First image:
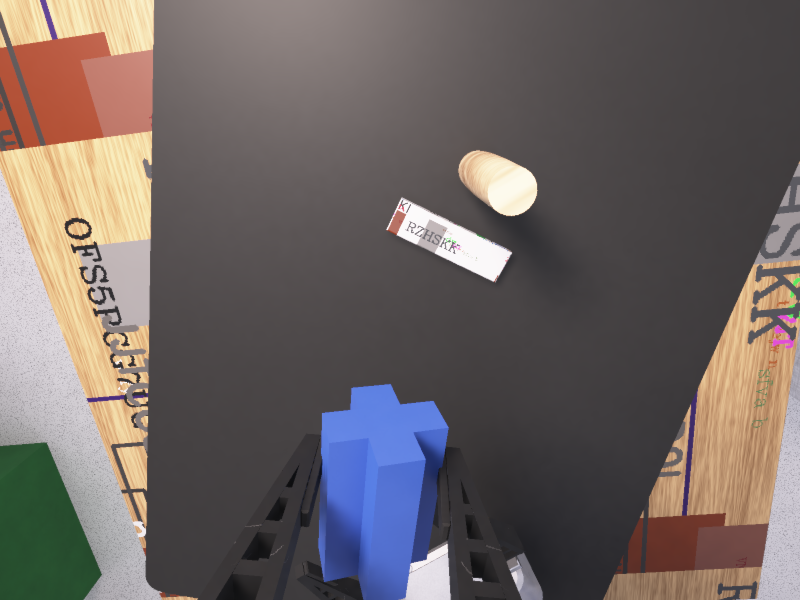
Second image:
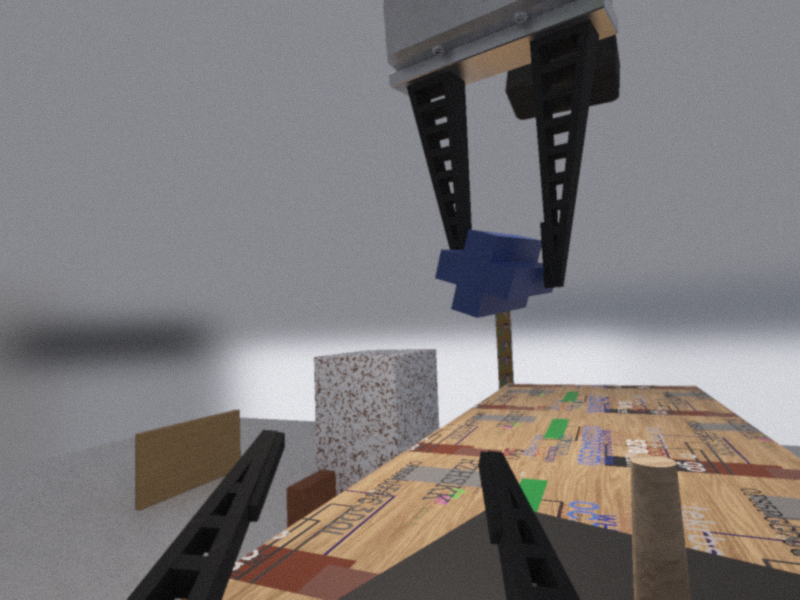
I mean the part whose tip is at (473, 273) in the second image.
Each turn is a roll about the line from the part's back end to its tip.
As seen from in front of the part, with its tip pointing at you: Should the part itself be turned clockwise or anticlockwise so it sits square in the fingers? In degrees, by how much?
anticlockwise, 18.5 deg
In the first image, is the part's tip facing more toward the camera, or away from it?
away
